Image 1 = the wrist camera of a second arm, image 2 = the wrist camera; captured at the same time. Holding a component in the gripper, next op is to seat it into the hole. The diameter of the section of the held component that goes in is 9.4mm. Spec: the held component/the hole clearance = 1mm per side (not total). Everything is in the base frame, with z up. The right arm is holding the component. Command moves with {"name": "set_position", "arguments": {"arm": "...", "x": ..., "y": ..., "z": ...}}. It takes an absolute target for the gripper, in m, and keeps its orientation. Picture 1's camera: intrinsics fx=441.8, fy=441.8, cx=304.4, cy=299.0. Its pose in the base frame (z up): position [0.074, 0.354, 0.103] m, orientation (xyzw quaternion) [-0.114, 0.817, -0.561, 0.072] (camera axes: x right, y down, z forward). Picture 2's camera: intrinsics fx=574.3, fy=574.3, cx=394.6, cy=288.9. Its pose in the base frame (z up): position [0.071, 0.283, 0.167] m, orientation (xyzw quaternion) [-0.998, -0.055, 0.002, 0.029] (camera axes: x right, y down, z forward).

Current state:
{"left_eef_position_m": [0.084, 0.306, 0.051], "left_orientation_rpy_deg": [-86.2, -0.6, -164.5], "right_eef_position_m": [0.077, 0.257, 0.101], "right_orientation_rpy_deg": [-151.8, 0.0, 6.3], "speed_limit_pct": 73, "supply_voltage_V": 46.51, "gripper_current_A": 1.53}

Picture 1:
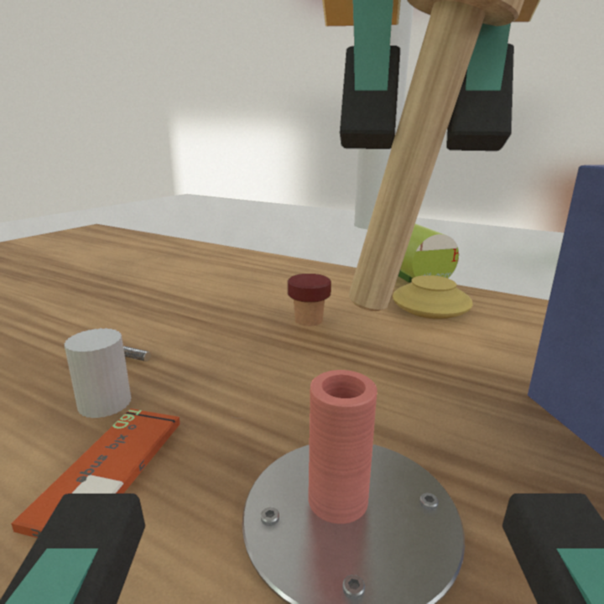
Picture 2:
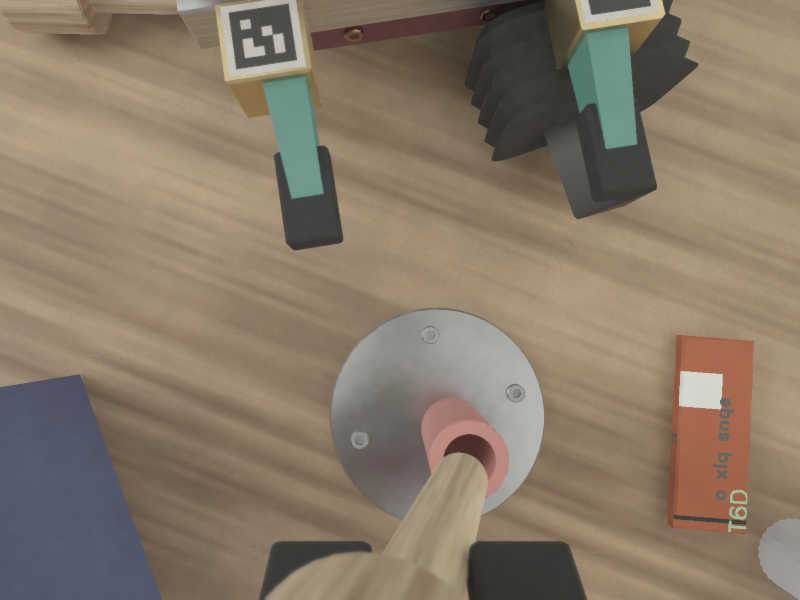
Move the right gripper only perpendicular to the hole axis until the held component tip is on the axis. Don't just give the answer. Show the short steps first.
Now at [0.077, 0.257, 0.101]
Move by [0.005, -0.002, 0.000]
x: 0.077 + 0.005 = 0.082
y: 0.257 - 0.002 = 0.255
z: 0.101 + 0.000 = 0.101
Answer: {"name": "set_position", "arguments": {"arm": "right", "x": 0.082, "y": 0.255, "z": 0.101}}
